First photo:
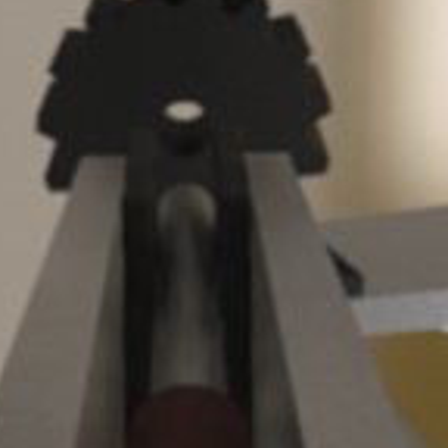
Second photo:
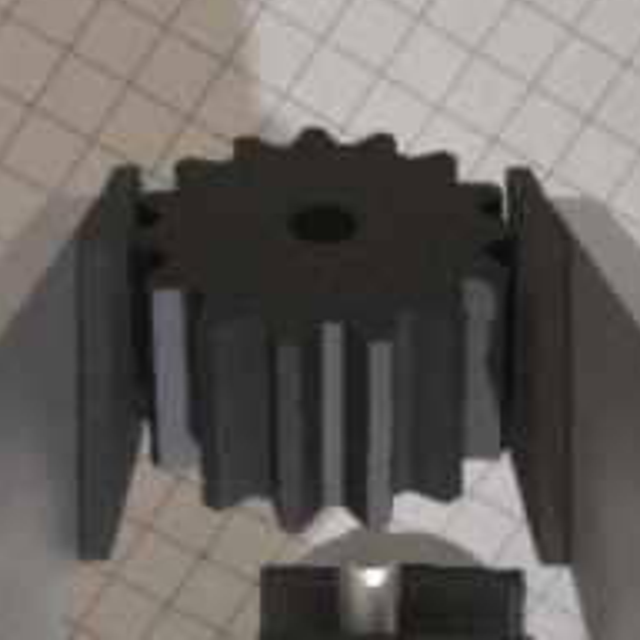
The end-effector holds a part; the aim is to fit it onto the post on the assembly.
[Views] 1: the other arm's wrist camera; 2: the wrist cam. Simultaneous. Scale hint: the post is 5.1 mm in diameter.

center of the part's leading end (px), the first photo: (184, 129)
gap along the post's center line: 15 mm
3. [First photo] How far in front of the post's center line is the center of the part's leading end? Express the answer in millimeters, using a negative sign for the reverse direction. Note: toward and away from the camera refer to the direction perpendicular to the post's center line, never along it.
+4
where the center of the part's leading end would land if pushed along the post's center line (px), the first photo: (184, 170)
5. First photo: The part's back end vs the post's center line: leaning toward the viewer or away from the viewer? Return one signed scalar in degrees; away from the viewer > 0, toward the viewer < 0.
0
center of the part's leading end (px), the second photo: (323, 394)
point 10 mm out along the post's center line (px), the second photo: (370, 447)
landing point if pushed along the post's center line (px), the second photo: (324, 546)
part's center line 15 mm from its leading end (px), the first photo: (184, 95)
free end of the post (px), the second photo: (369, 547)
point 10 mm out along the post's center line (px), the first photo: (185, 180)
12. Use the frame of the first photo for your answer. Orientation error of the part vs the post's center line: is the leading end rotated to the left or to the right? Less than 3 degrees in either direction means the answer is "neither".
neither
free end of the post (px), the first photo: (186, 211)
